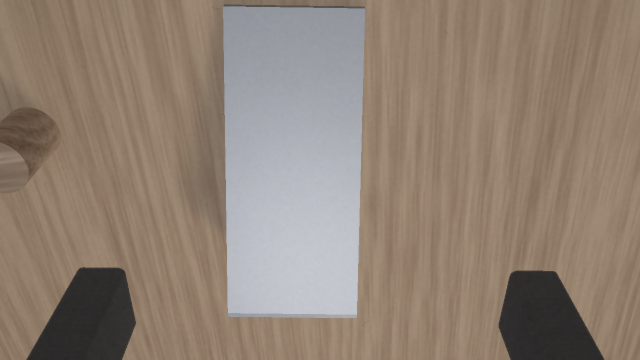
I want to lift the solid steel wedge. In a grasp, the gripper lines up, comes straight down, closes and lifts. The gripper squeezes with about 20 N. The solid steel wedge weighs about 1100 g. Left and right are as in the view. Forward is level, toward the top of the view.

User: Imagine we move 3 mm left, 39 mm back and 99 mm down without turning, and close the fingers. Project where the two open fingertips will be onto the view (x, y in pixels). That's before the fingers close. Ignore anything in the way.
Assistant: (208, 204) and (412, 205)

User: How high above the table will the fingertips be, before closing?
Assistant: 21 mm

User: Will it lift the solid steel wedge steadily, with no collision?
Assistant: Yes.

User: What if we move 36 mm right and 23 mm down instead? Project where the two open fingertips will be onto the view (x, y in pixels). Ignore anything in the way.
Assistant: (296, 236) and (618, 239)

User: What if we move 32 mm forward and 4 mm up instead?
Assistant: (96, 184) and (536, 188)

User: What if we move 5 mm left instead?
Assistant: (109, 297) and (481, 299)

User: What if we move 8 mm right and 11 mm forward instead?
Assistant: (157, 257) and (546, 260)

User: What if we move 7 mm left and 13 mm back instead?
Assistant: (110, 339) and (463, 342)
